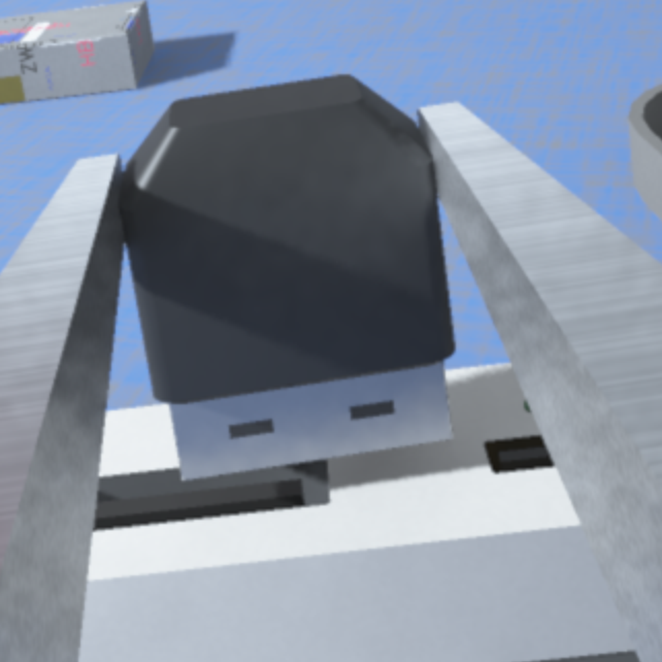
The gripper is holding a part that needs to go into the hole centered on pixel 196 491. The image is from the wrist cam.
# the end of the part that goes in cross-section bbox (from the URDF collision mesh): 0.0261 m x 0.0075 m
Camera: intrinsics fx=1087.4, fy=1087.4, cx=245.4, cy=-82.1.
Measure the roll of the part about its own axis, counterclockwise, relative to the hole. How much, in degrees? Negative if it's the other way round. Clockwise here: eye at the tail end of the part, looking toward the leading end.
3.1
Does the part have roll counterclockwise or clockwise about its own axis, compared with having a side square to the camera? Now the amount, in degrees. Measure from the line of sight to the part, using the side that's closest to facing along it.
0.0°
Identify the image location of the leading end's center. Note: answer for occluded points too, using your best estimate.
(314, 436)
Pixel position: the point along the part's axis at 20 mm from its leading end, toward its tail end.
(286, 249)
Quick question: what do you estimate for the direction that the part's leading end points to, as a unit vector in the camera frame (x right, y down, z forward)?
[0.14, 0.97, 0.19]
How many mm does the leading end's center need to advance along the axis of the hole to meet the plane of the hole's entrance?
4 mm
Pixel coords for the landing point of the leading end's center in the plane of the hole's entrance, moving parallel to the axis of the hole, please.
(320, 474)
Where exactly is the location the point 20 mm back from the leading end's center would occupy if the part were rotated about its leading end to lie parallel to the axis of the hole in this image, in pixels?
(286, 249)
